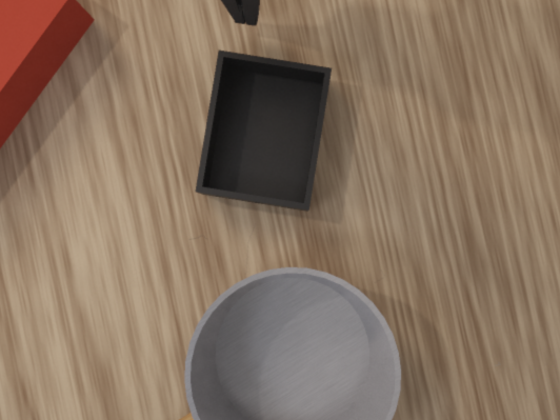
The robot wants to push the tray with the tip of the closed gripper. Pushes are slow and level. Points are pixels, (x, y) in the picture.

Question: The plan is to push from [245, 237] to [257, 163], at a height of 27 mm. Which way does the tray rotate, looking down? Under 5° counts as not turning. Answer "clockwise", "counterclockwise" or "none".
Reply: none
